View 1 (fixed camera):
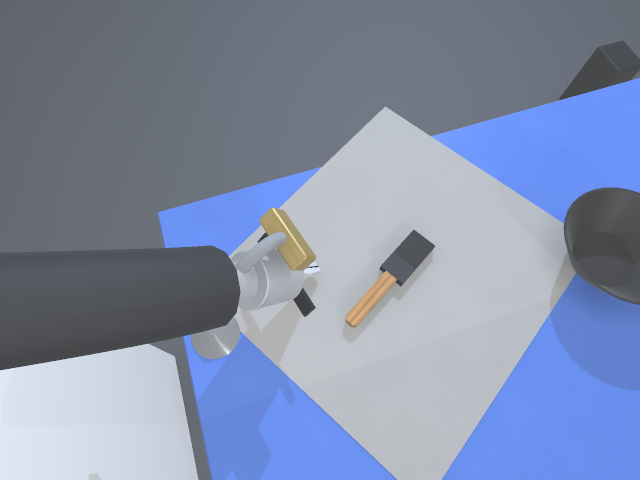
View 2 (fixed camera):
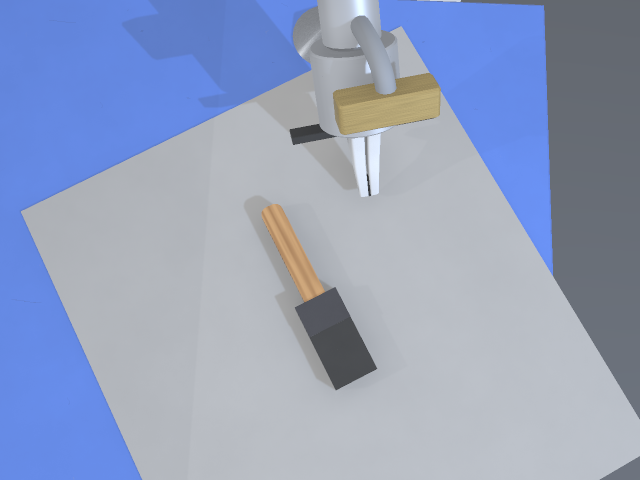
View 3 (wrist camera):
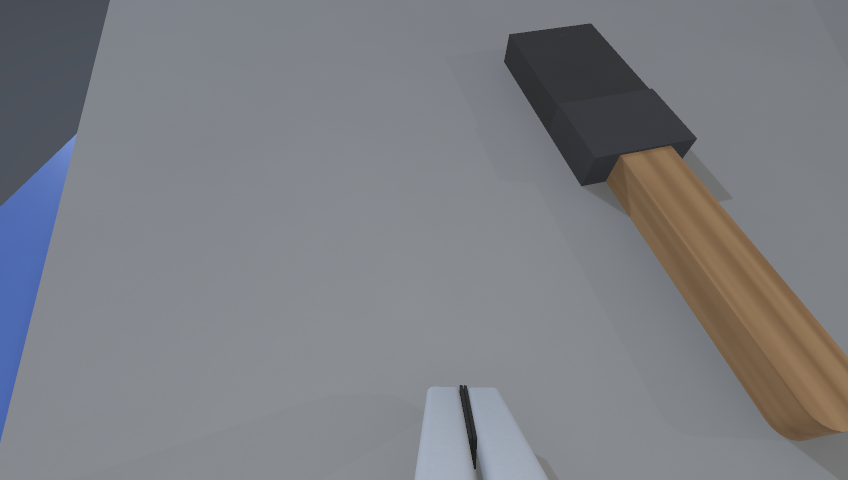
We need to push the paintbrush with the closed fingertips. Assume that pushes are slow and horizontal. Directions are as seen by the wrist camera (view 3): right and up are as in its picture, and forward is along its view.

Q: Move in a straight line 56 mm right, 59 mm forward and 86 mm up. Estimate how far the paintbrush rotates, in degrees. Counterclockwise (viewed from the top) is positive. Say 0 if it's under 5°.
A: -18
